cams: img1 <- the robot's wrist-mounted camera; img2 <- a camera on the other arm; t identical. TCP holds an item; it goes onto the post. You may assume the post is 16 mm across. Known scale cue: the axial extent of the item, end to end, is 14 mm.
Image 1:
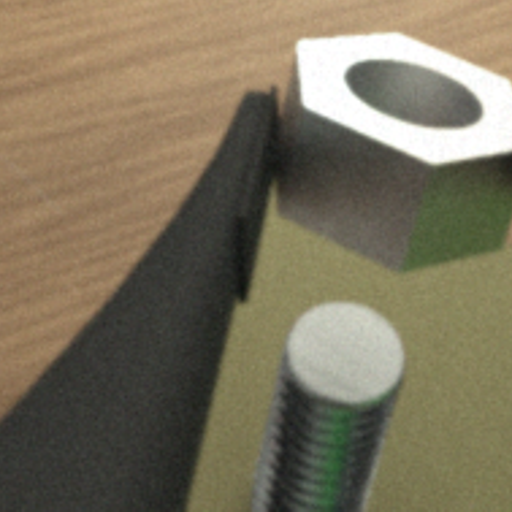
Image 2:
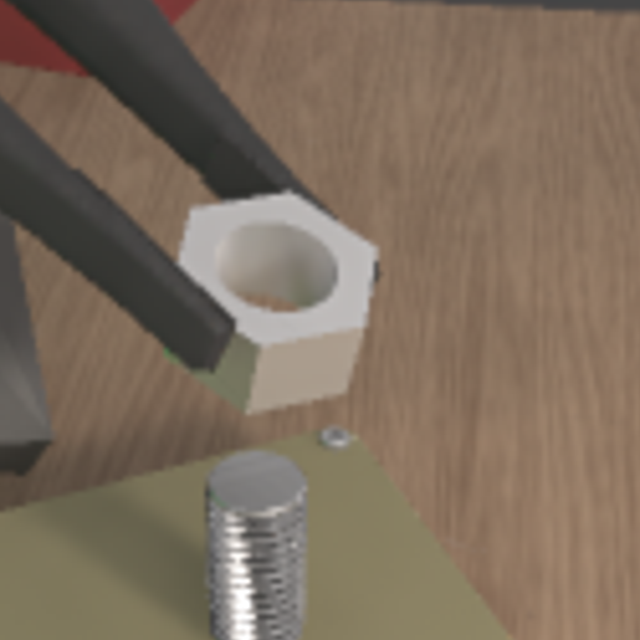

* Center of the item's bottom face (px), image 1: (383, 197)
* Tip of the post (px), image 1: (346, 350)
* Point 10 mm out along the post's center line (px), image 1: (360, 296)
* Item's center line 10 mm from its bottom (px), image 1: (405, 120)
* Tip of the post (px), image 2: (256, 480)
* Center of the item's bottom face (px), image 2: (261, 337)
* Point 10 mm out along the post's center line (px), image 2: (256, 428)
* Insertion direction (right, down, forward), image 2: [0.01, 0.72, 0.69]
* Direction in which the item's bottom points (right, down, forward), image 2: [-0.13, 0.54, 0.83]
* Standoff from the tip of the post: 26.2 mm
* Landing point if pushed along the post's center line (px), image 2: (261, 482)
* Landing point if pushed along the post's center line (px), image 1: (344, 345)
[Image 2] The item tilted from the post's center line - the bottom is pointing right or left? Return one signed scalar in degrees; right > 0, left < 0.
-8
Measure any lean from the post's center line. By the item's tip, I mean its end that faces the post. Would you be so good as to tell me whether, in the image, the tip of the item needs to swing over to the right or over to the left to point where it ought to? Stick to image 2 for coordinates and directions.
It needs to swing 8° over to the right.
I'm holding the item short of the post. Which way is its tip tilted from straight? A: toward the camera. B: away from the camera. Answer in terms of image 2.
B
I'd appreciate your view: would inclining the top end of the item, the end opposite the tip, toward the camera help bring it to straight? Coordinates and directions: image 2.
No
